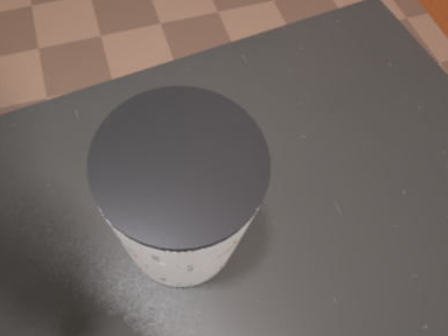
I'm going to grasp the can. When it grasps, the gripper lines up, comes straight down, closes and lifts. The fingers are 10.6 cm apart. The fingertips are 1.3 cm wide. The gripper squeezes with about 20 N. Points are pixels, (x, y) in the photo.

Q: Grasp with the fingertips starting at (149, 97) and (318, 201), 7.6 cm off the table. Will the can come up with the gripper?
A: No.
